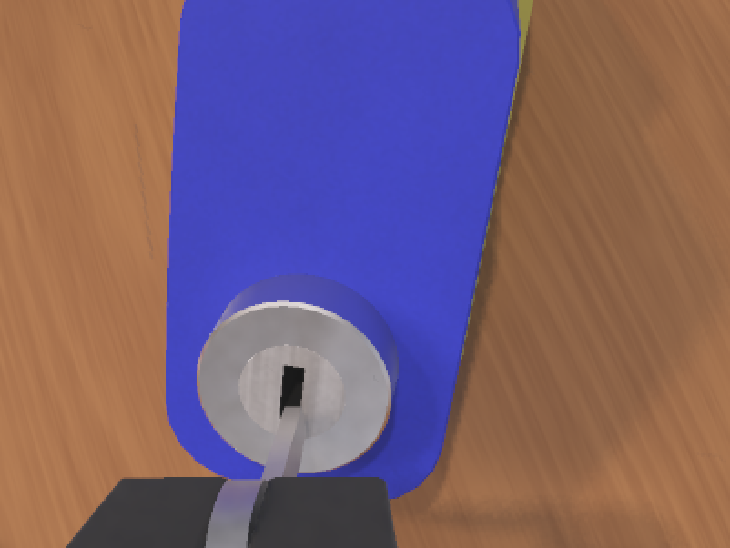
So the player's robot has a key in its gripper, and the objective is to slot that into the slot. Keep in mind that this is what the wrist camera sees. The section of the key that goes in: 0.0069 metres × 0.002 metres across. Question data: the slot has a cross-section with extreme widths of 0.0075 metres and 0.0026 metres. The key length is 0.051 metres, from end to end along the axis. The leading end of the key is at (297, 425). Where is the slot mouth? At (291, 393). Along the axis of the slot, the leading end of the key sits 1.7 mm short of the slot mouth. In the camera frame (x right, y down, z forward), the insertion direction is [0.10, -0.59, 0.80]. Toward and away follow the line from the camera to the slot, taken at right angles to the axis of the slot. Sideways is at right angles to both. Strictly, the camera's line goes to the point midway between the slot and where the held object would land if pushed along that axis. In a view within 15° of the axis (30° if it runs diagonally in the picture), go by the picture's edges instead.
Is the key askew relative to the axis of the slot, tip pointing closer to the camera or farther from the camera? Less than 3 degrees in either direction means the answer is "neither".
Farther

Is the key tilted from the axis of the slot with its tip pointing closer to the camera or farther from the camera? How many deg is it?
13 degrees farther

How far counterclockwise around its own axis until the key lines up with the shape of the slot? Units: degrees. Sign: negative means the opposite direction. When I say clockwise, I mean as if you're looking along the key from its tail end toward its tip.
-9

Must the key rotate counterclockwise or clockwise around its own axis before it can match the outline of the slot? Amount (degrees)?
9 degrees clockwise

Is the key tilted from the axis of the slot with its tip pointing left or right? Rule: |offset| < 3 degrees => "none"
none

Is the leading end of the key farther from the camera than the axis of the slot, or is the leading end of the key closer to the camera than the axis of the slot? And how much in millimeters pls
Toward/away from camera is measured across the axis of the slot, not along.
2.9 mm farther

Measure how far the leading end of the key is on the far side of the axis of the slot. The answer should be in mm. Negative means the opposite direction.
2.9
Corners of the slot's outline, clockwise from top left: (283, 364), (305, 368), (299, 421), (278, 417)
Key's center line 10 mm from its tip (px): (287, 459)
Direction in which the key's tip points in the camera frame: [0.00, -0.42, 0.91]
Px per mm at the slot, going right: 8.4
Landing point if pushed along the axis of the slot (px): (299, 418)
